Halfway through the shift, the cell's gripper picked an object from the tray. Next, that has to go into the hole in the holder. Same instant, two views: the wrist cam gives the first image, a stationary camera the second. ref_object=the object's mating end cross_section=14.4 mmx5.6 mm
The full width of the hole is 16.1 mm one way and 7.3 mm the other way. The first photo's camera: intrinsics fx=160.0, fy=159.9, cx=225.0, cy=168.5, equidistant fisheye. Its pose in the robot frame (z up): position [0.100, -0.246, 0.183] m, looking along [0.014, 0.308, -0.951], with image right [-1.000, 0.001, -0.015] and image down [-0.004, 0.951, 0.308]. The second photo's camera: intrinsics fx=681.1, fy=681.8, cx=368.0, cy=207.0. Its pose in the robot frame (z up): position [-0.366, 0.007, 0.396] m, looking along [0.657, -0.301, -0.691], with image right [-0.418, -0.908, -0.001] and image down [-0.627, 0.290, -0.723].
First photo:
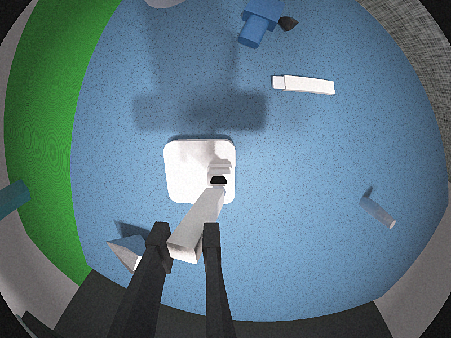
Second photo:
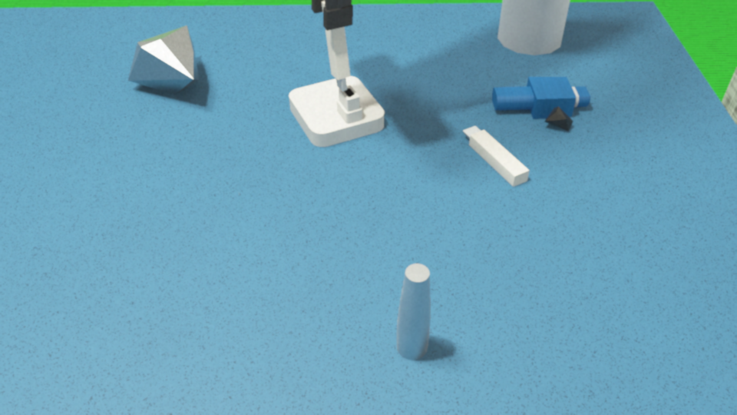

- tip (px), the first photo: (218, 188)
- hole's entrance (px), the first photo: (218, 180)
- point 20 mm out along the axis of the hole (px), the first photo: (217, 189)
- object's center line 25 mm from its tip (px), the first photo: (210, 203)
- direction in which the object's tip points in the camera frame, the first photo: [0.21, -0.32, 0.92]
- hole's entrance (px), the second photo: (348, 92)
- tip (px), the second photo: (342, 88)
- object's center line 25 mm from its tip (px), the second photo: (339, 61)
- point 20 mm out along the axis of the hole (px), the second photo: (348, 72)
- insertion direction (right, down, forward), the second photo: [0.00, 0.72, 0.69]
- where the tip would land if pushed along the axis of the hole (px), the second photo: (342, 93)
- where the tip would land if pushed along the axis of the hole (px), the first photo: (218, 186)
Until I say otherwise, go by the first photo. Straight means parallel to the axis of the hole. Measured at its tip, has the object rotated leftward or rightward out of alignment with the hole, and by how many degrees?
Rightward, 11°
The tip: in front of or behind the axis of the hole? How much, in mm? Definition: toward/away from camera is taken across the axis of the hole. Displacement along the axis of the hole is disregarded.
5.9 mm behind
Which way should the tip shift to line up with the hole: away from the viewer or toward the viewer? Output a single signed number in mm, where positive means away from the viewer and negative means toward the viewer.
-5.9
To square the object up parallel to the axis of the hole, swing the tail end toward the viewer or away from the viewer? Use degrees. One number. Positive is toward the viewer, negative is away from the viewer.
3
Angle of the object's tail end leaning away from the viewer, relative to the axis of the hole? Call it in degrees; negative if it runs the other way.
3
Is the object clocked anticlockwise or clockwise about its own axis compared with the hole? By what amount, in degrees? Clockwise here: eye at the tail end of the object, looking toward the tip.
0°
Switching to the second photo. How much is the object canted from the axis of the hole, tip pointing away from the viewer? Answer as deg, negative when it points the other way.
-10
